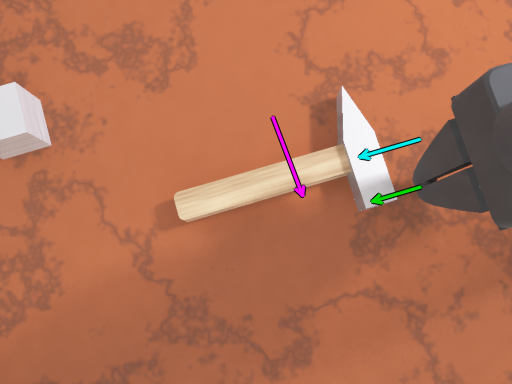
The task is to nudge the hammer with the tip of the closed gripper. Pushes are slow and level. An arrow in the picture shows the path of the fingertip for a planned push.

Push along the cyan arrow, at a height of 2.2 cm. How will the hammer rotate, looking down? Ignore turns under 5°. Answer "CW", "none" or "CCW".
none
